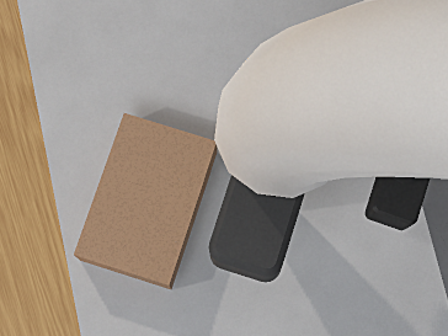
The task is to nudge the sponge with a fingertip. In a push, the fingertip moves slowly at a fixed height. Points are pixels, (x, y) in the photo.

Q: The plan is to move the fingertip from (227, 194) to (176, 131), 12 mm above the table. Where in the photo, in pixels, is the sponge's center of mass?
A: (147, 201)

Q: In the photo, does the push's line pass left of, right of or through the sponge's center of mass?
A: Right of it

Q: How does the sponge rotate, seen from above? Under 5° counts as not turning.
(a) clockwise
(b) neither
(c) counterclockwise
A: c
